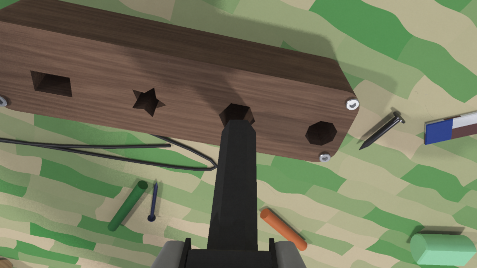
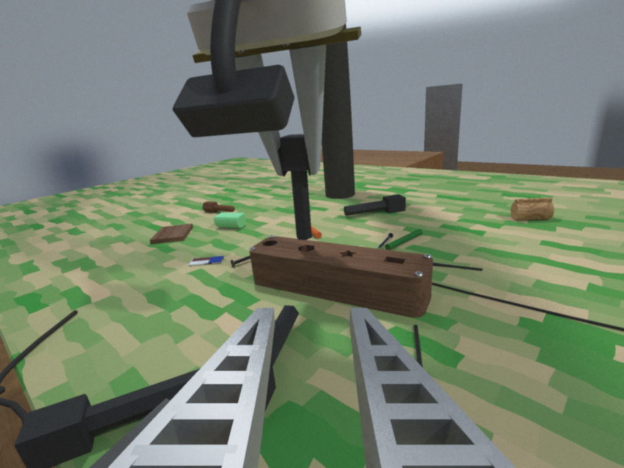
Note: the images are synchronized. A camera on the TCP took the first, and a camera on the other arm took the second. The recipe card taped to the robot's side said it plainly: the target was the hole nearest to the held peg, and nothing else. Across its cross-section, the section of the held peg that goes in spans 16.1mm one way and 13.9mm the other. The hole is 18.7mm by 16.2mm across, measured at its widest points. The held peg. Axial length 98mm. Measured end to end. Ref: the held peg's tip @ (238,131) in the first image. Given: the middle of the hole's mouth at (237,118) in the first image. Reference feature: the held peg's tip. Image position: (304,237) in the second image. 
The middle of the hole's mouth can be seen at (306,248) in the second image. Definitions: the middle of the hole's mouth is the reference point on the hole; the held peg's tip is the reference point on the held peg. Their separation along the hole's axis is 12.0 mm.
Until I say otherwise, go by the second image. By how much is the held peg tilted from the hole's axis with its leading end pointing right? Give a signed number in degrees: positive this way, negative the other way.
-1

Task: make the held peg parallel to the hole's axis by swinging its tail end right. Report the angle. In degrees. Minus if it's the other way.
-1

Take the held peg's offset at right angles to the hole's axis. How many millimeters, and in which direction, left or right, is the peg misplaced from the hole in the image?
1.2 mm, left

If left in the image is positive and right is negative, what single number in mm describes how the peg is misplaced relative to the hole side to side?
+1.2 mm

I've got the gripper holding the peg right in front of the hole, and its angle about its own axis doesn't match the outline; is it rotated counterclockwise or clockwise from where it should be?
It's rotated 13° counterclockwise from where it should be.

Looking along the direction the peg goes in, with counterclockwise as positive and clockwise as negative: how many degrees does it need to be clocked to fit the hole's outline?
-13°

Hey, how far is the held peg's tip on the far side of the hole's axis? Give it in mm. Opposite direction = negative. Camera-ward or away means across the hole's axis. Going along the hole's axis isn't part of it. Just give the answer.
-0.2

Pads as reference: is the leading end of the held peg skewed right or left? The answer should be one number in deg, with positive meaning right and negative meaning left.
-1

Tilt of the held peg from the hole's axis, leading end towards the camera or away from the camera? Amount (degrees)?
0°

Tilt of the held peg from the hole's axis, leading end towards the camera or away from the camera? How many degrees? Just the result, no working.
0°
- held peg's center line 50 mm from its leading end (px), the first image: (233,220)
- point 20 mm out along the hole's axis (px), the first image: (236,143)
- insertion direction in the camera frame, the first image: [0.02, -0.61, 0.79]
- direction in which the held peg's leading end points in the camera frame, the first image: [0.04, -0.61, 0.79]
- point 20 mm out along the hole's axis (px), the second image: (304,229)
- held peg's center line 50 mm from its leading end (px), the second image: (300,187)
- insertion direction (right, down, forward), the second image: [0.08, 0.93, 0.35]
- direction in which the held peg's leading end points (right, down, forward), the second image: [0.07, 0.93, 0.36]
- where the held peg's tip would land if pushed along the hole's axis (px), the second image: (305,248)
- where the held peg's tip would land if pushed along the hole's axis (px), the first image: (239,117)

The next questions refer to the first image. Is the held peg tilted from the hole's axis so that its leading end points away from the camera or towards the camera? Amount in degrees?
0°

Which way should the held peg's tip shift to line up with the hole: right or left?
left
